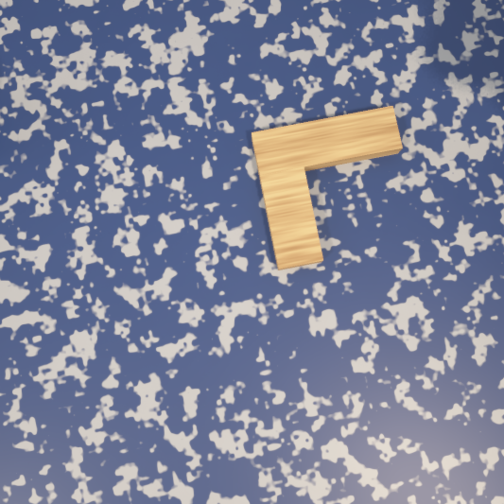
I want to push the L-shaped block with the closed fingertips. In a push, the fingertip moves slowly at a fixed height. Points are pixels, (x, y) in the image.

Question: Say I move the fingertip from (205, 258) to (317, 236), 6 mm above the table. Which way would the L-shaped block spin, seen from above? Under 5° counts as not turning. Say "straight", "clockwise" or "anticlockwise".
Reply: anticlockwise
